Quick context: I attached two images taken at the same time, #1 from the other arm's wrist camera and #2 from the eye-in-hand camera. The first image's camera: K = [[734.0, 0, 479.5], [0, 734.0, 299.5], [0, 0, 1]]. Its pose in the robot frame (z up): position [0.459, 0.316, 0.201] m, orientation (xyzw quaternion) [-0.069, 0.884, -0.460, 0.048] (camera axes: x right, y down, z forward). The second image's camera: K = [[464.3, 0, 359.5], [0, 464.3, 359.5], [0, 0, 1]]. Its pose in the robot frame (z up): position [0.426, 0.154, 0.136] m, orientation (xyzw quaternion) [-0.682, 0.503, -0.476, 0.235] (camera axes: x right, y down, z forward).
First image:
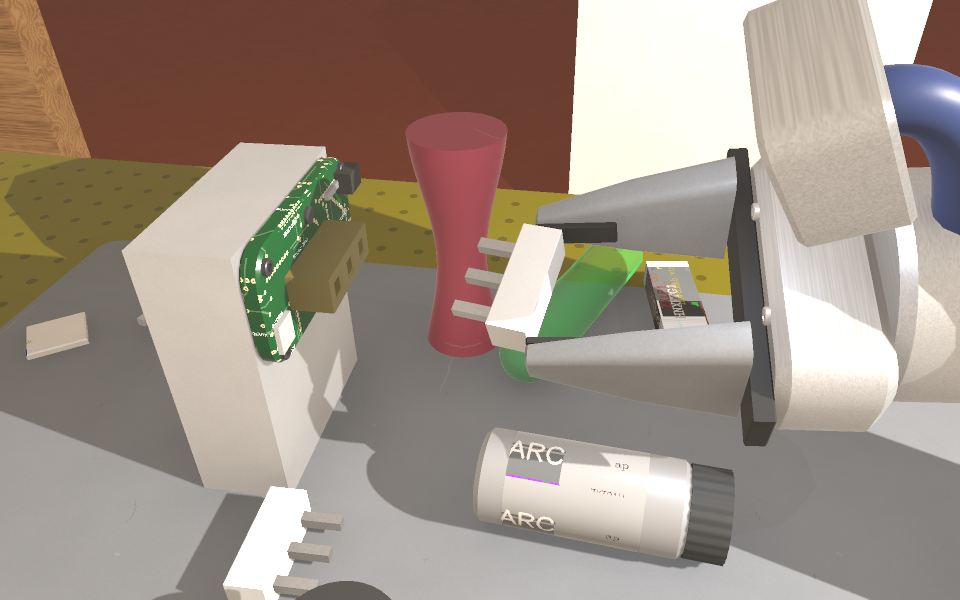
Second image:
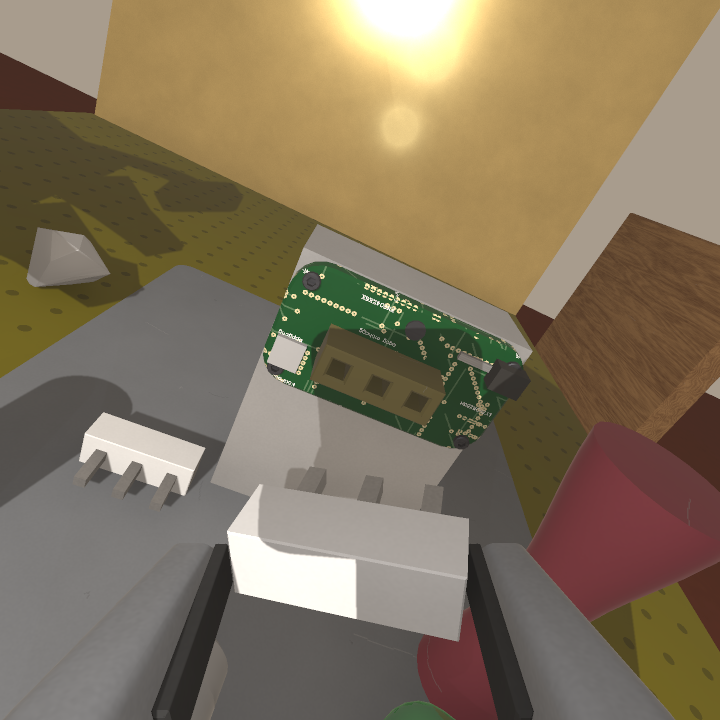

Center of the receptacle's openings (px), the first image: (351, 265)
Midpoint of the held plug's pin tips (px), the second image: (374, 483)
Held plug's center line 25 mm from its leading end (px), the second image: (341, 581)
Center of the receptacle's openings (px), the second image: (377, 387)
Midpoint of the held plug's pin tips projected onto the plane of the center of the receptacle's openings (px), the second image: (376, 387)
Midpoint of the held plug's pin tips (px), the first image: (467, 275)
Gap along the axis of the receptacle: 38.1 mm

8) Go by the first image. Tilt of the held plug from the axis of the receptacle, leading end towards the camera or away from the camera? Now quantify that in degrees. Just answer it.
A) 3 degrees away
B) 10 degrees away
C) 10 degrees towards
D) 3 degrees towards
B
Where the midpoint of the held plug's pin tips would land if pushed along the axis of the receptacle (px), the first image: (350, 266)

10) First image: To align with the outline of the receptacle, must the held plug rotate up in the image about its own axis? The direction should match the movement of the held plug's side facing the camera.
Yes

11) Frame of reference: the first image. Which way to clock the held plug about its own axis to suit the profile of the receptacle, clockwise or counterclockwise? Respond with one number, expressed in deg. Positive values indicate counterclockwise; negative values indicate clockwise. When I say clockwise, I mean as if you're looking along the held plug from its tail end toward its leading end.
-25

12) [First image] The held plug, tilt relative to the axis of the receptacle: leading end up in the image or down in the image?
Up
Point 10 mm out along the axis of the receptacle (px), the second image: (377, 407)

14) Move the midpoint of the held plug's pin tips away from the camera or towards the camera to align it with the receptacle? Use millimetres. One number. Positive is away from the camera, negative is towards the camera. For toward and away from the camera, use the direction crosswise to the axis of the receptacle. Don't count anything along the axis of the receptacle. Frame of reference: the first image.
0.4

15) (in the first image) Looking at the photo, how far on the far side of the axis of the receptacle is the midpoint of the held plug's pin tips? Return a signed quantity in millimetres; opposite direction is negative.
-0.4
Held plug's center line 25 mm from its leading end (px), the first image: (544, 290)
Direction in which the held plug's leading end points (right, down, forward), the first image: [-0.93, -0.19, 0.32]
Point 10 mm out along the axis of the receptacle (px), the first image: (381, 268)

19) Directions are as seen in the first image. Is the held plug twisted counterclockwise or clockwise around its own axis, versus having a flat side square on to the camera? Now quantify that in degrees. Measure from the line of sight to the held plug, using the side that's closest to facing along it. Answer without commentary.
Clockwise, 30 degrees

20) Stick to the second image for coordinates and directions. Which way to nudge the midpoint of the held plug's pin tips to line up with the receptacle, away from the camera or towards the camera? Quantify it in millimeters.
Away, 0.2 mm
